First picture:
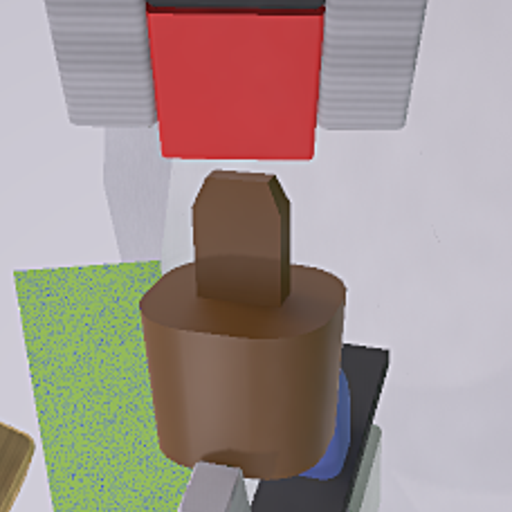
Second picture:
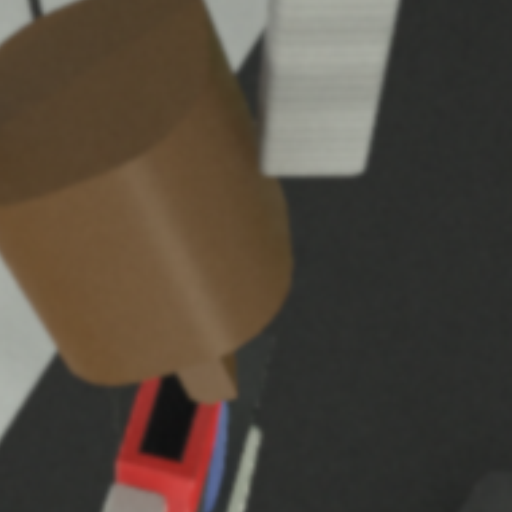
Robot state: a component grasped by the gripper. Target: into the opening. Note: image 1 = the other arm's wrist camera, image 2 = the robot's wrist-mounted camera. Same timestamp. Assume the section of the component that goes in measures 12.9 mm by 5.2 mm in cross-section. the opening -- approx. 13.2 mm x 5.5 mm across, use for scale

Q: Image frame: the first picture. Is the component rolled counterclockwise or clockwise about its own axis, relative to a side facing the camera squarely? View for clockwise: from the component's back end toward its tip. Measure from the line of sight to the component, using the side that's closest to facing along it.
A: counterclockwise
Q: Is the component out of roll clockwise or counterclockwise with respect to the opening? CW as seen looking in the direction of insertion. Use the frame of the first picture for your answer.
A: counterclockwise
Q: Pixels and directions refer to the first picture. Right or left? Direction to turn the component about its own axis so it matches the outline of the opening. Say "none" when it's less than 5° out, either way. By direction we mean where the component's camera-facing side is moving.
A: right
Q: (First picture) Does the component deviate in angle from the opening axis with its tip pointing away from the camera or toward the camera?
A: away
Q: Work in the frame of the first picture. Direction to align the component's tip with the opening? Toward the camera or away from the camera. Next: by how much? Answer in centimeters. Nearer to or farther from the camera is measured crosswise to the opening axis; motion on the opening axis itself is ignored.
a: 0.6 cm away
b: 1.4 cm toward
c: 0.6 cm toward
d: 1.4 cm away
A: c
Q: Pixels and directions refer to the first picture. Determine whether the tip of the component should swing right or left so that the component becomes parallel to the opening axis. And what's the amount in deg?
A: right, 1°
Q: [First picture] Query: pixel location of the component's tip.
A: [240, 175]
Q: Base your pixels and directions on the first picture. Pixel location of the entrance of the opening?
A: [238, 131]
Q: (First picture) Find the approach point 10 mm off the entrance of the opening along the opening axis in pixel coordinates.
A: [239, 195]
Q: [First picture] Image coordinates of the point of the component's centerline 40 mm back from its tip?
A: [247, 425]
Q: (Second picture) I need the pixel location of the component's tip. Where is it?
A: [221, 373]
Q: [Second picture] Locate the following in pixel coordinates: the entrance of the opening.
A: [172, 414]
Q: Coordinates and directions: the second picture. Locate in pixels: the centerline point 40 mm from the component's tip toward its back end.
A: [81, 96]
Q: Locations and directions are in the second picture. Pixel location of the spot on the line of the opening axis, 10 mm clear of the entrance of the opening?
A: [176, 371]
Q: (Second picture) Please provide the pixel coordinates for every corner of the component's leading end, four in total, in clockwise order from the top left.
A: [207, 350], [234, 342], [237, 397], [209, 405]
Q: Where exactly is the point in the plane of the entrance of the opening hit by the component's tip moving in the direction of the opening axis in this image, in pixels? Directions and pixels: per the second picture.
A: [214, 424]
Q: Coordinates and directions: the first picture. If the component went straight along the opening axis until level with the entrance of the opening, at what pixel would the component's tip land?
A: [239, 100]
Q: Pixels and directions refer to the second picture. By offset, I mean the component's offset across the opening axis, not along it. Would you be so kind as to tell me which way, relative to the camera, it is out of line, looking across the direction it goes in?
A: Toward the camera
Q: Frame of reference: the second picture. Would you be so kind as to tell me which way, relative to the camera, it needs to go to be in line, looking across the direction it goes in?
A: Away from the camera
